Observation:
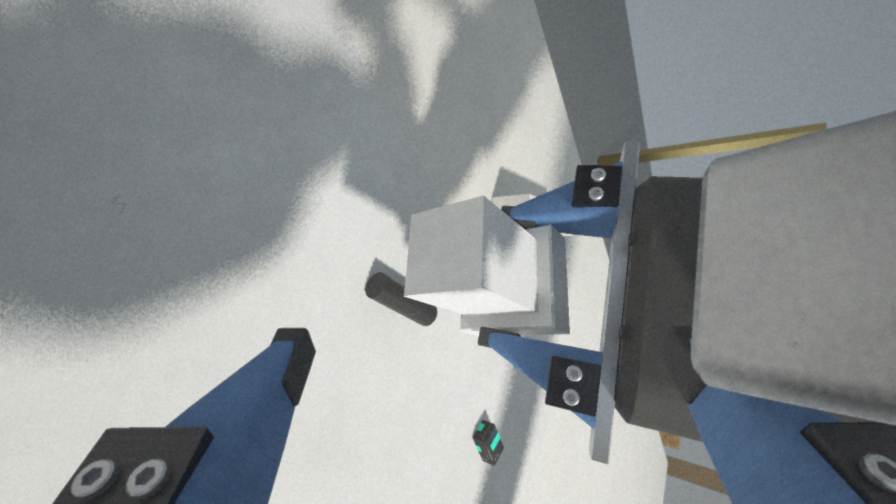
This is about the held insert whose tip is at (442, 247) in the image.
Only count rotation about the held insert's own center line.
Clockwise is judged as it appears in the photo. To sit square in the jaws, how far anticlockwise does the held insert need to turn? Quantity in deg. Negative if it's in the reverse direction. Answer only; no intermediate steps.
-10

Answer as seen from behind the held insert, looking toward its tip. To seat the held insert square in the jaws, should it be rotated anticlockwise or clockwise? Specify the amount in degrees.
anticlockwise, 10 degrees
